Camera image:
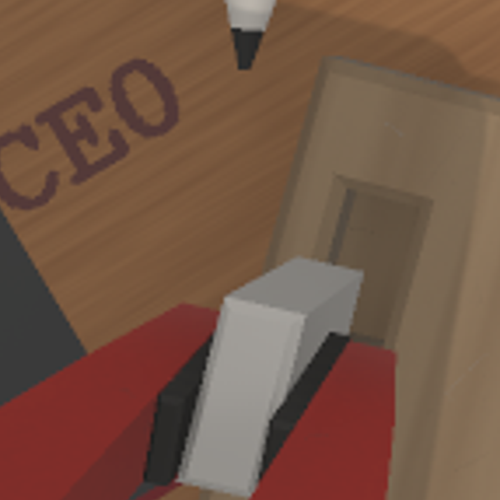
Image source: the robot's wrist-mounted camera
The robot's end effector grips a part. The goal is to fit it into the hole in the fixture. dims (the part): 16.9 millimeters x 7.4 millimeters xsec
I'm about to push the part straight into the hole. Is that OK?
Not yet. Move the part 1.0 mm right and 4.0 mm up in the image. Then guide it straight in.
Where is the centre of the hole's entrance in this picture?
[361, 273]
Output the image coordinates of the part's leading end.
[313, 337]
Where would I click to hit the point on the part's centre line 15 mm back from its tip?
[274, 370]
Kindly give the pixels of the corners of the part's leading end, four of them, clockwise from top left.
[305, 265], [355, 277], [321, 410], [271, 399]
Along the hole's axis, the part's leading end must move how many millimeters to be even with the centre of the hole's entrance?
Can't tell exactly when looking along the axis: about 17 to 34 mm. A side view would settle it.
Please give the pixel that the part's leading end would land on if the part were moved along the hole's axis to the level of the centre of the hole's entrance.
[352, 305]
